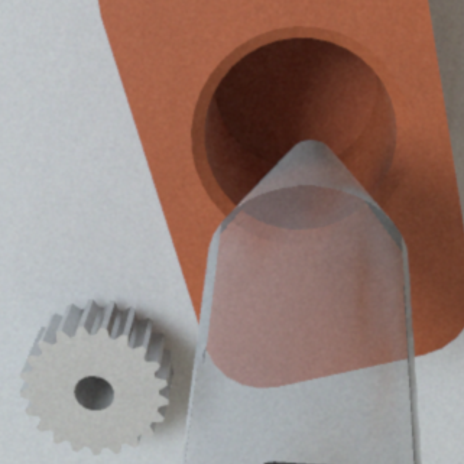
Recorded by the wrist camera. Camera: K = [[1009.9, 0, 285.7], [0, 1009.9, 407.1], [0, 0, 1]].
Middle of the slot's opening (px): [300, 141]
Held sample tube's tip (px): [311, 159]
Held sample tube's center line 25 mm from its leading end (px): [307, 268]
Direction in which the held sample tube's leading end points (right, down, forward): [0.04, -0.76, 0.65]
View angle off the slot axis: 16 deg
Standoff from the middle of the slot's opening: 9.4 mm
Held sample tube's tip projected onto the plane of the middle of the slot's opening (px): [309, 142]
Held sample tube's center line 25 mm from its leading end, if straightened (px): [317, 215]
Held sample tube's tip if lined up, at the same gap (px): [302, 158]

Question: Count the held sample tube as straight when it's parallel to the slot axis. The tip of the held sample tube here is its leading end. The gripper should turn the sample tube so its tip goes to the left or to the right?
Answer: So the tip goes to the left.

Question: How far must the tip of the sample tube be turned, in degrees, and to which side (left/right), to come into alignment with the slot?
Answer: 5 degrees, left

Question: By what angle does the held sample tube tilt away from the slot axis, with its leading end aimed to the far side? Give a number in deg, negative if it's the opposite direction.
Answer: -19

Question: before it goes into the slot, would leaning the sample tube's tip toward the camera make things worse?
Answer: yes
